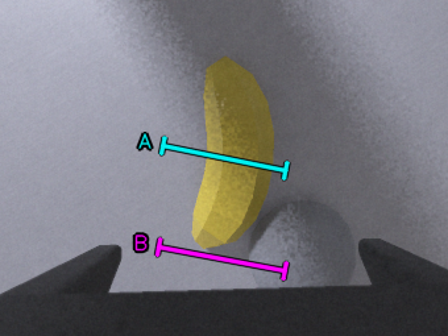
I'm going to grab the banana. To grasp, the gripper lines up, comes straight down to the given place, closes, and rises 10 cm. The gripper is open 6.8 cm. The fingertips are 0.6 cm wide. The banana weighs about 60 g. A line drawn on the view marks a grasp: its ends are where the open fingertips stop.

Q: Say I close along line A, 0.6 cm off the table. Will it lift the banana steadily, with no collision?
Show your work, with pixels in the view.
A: Open fingertips: [163, 145] and [285, 170]
Way in: clear.
The fingers overlap it by 2.5 cm from their tips.
Width at the pads: 3.4 cm
Once gripped, the pads press on it head-on.
Weight: about 60 g
Center of mass: [233, 158], 0.1 cm horizontally from the middle of where it's gripped
The pads can hold that.
Answer: Yes.
